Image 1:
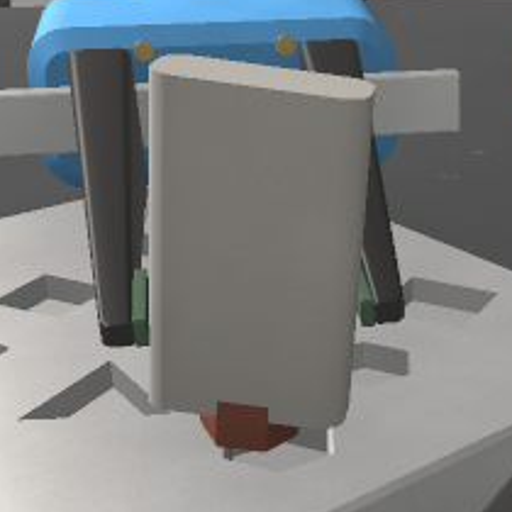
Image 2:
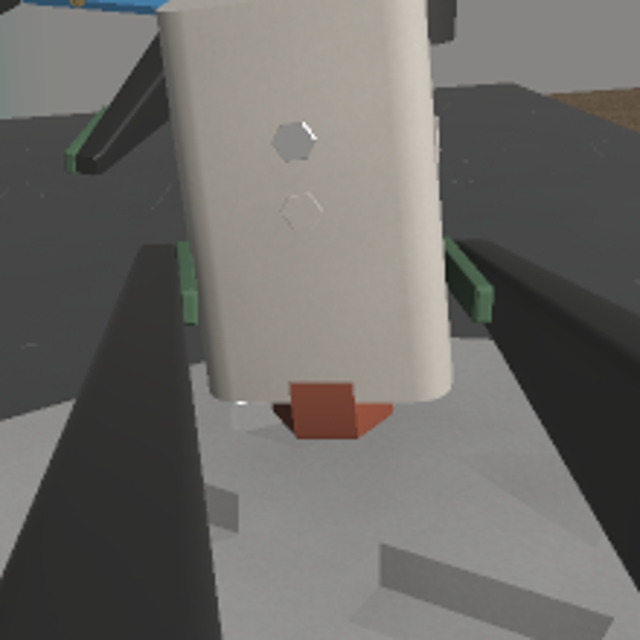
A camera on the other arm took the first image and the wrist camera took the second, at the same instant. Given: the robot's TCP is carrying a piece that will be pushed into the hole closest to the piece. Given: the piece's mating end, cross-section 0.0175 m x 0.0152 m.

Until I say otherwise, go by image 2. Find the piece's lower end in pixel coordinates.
(332, 415)

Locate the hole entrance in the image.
(296, 413)

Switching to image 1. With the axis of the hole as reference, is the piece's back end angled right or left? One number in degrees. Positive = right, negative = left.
6

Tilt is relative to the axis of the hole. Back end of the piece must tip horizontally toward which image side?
Left

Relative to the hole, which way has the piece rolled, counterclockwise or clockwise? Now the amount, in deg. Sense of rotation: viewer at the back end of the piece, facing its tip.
Counterclockwise, 20 degrees

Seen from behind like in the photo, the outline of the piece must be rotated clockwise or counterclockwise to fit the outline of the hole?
clockwise

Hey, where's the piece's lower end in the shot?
(249, 430)

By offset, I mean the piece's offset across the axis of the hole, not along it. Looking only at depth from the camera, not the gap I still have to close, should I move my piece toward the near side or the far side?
Toward the near side.

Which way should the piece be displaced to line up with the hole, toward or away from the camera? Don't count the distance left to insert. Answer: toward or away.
toward

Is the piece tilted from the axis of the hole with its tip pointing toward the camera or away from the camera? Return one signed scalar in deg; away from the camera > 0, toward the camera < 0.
-1

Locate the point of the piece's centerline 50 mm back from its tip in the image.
(261, 156)

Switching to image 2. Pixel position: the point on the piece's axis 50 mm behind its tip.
(296, 84)

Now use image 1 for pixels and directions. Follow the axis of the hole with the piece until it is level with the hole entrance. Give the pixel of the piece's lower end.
(249, 435)

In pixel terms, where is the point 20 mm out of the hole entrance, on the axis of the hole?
(272, 338)

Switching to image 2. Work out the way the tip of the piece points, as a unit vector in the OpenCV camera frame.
[0.17, 0.94, 0.29]

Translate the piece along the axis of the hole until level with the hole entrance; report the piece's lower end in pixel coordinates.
(332, 420)

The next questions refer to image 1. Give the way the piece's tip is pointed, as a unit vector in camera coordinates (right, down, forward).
[-0.14, 0.88, 0.46]

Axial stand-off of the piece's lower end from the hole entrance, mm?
1 mm

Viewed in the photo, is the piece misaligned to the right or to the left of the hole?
Left

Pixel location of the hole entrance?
(278, 440)

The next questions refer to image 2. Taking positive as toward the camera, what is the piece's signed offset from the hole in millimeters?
+2 mm
